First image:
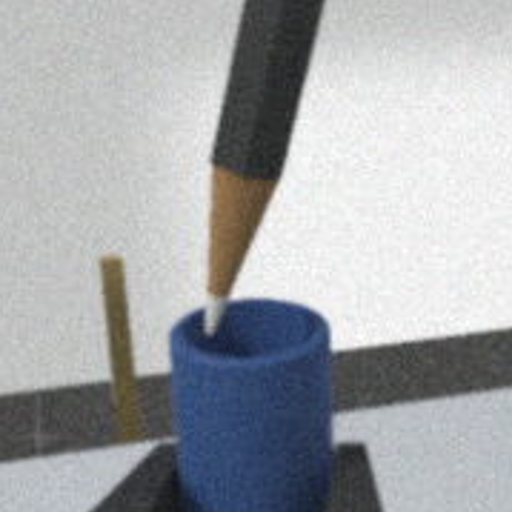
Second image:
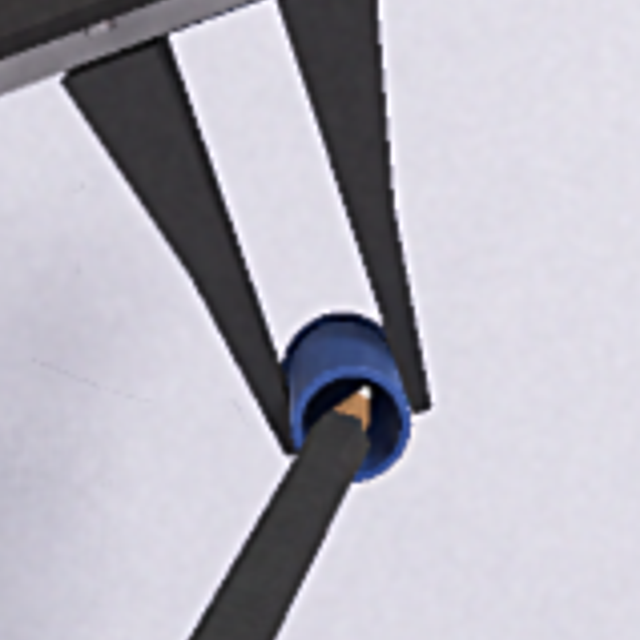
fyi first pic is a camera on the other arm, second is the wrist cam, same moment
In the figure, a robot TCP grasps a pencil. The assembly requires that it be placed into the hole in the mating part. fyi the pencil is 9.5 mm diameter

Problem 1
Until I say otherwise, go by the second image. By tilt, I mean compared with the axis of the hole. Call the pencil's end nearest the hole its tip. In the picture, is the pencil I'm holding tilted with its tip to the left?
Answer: No
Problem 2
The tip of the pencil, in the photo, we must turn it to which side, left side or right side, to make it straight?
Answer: left
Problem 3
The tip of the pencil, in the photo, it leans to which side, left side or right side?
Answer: right
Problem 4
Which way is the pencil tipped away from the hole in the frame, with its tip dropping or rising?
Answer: rising
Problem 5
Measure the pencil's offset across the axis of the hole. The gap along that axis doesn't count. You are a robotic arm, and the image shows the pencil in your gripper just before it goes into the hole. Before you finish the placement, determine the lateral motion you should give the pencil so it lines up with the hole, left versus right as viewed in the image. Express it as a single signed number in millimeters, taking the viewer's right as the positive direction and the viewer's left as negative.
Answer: -2.1 mm
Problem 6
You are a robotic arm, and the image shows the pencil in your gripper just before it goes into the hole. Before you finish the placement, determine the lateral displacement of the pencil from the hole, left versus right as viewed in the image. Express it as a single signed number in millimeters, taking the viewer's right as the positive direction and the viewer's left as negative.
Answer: +2.1 mm
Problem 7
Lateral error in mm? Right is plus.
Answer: 2.1 mm
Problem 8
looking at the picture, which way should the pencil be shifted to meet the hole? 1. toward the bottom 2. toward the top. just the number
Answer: 1
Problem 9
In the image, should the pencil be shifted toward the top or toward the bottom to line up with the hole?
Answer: Toward the bottom
